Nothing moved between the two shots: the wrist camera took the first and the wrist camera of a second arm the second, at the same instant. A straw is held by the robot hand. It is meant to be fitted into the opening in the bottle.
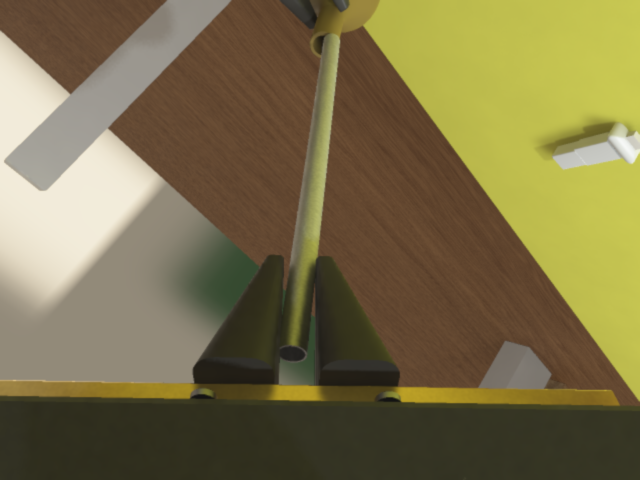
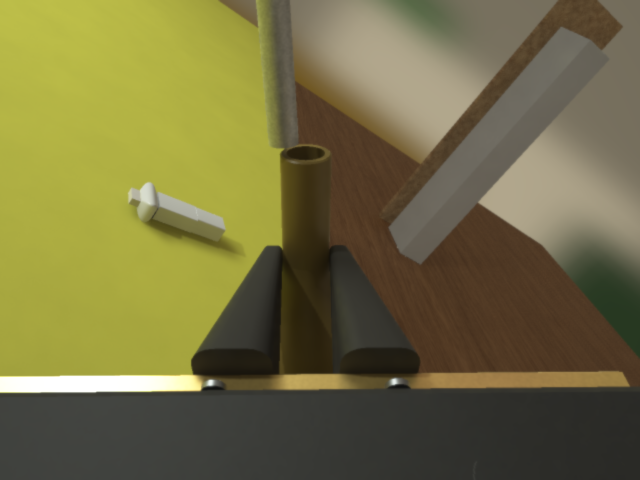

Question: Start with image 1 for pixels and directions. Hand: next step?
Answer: Swing the straw's rear end 3° left, pivoting on its tip. Shift the straw 3 mm left and 4 mm farther from the camera. Then slide it straight in.
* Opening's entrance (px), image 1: [323, 45]
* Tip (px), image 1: [331, 41]
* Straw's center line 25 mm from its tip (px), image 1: [328, 68]
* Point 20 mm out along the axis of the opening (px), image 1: [317, 66]
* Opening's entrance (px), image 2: [305, 152]
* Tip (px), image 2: [283, 143]
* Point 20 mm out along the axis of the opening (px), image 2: [305, 71]
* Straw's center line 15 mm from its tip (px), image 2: [279, 82]
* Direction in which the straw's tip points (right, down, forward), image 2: [0.04, 0.88, 0.48]
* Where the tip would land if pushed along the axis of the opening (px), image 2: [284, 153]
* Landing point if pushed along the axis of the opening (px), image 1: [332, 38]
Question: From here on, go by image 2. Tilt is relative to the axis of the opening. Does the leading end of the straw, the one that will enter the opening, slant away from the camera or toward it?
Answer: toward
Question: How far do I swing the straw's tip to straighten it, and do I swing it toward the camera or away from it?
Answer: 2°, away from the camera
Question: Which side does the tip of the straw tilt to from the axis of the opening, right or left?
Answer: Right
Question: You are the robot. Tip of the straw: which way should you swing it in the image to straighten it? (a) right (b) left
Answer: b
